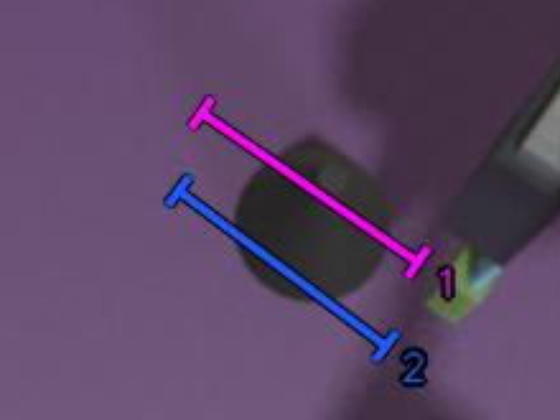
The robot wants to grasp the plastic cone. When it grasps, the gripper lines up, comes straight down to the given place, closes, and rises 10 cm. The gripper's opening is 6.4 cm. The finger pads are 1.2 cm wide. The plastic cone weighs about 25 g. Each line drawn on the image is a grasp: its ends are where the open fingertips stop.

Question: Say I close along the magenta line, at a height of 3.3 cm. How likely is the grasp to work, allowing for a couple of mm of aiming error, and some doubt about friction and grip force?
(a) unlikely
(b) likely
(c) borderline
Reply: b
